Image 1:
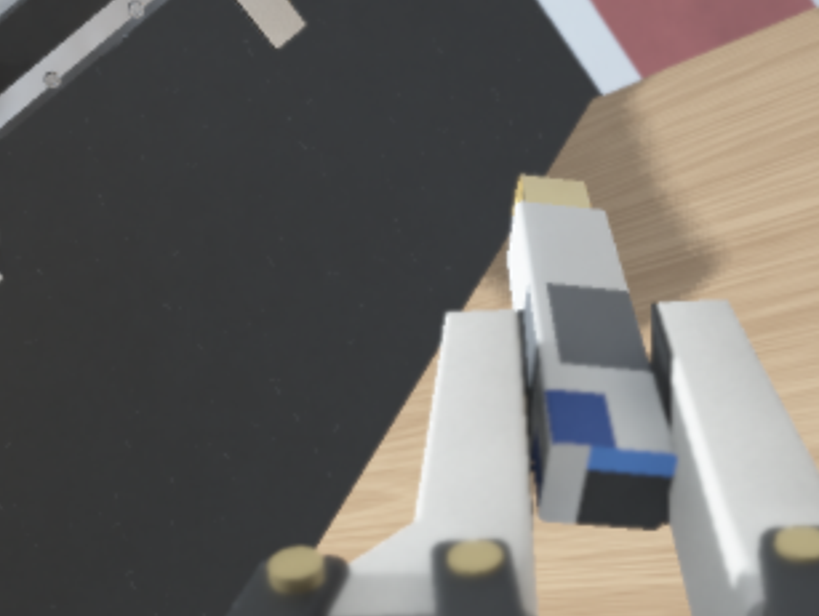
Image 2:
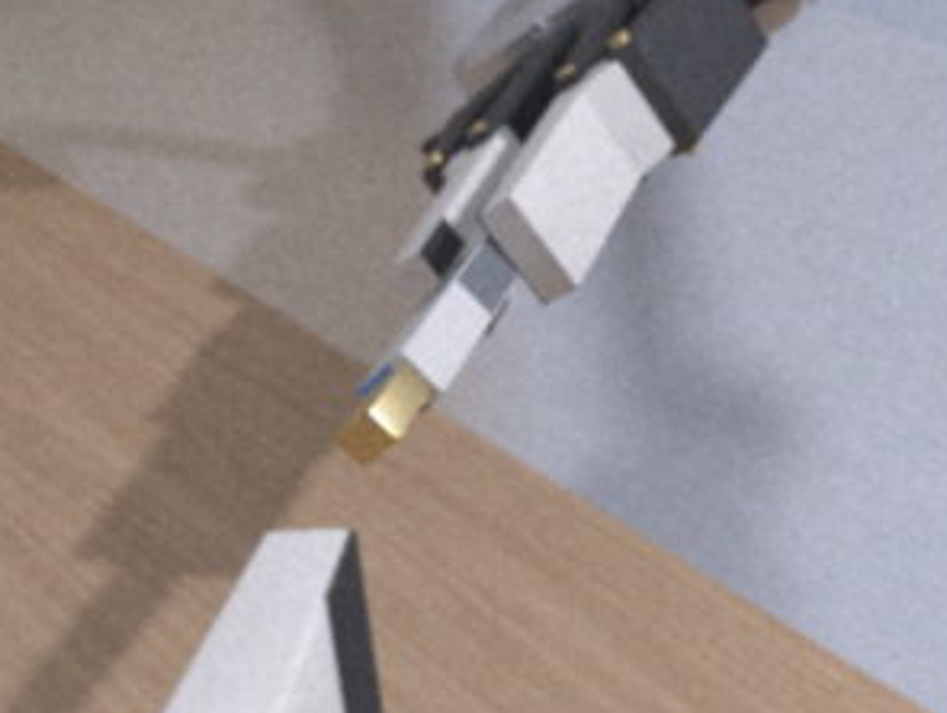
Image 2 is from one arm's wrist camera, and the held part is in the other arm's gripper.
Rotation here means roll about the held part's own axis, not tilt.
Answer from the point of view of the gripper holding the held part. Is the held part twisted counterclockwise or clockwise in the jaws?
clockwise

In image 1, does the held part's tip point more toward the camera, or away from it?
away

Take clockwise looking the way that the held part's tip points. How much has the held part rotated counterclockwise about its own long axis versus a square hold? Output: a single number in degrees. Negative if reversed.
-10

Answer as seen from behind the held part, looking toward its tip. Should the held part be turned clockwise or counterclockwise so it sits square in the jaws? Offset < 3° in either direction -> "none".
counterclockwise
